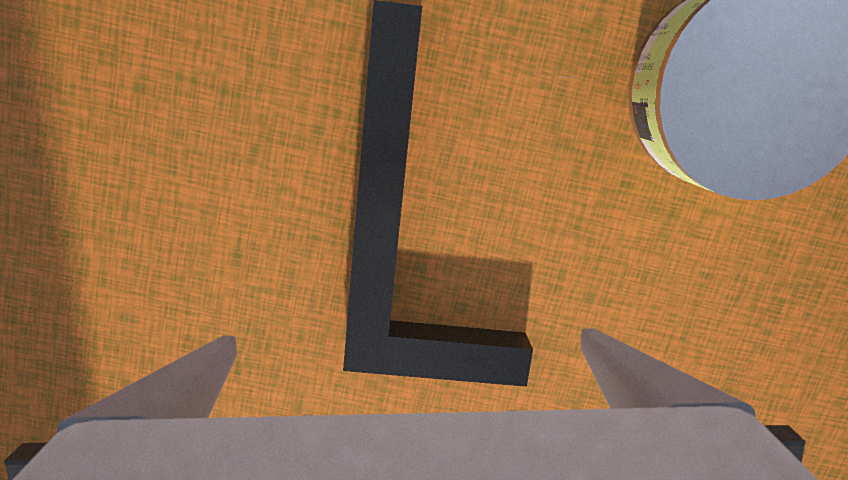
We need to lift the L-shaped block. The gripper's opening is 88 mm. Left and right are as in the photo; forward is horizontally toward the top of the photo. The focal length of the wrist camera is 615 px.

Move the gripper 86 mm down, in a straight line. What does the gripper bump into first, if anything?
Nothing

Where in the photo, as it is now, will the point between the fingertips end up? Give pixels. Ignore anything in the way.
[408, 247]

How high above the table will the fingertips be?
42 mm

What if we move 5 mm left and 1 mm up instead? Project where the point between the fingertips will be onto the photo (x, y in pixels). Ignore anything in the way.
[388, 344]

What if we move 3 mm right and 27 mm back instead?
[423, 434]
